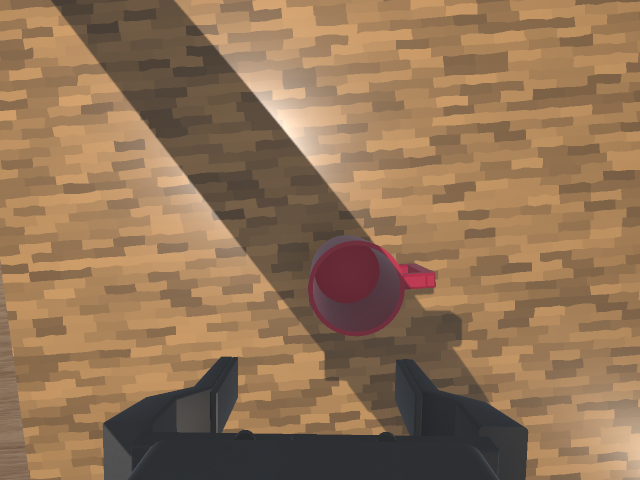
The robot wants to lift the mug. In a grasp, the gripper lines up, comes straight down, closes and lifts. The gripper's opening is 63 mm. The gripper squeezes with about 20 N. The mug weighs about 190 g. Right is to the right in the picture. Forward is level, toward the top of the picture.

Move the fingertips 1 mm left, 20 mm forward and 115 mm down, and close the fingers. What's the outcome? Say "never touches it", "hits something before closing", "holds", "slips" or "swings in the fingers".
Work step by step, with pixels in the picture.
Open fingertips: [273, 277] and [358, 278]
Their height above the table: 85 mm
Way in: clear.
The fingers overlap it by 3 mm from their tips.
Width at the pads: 7 mm
Once gripped, the pads press on it head-on.
Weight: about 190 g
Center of mass: [357, 276], 40 mm horizontally from the middle of where it's gripped
The pads can hold that.
Answer: holds

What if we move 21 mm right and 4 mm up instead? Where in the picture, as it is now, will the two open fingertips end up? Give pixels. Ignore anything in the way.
[289, 381] and [451, 384]
